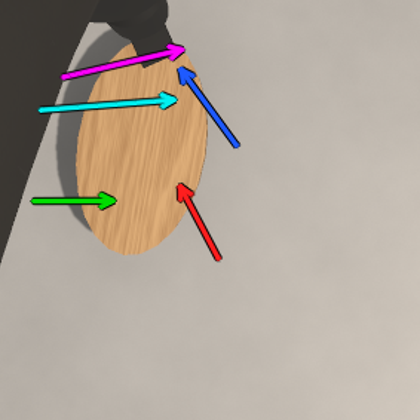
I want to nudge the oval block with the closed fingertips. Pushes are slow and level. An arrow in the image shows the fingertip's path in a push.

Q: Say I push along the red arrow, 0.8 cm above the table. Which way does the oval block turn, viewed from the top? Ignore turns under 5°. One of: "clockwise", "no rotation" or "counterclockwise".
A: no rotation
